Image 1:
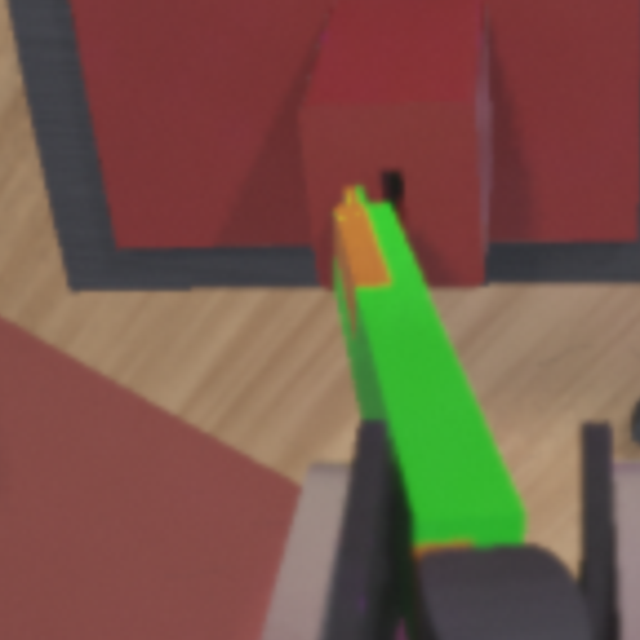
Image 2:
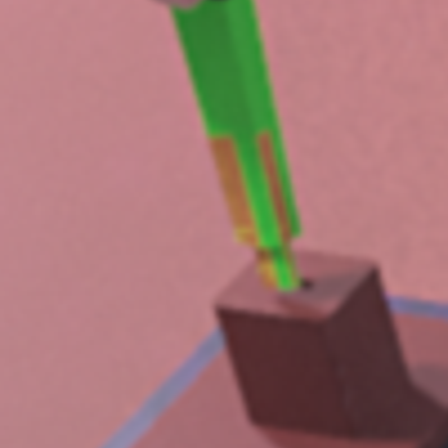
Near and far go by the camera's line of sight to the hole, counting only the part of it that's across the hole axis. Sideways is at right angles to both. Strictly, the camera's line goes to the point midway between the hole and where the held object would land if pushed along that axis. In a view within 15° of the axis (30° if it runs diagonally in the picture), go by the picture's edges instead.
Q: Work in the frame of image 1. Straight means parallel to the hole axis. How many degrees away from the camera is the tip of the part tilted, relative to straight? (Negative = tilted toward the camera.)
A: 12°
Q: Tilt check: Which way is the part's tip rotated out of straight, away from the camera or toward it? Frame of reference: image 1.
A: The tip is rotated 12° away from the camera.
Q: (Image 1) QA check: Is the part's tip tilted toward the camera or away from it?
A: The tip is tilted 12° away from the camera.
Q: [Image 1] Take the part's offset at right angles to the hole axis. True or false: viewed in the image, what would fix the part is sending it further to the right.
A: True
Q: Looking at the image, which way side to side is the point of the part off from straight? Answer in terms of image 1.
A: Left
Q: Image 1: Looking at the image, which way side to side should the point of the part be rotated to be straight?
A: Right
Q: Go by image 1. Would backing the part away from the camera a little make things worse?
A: Yes
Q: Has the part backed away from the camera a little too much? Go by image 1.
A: Yes
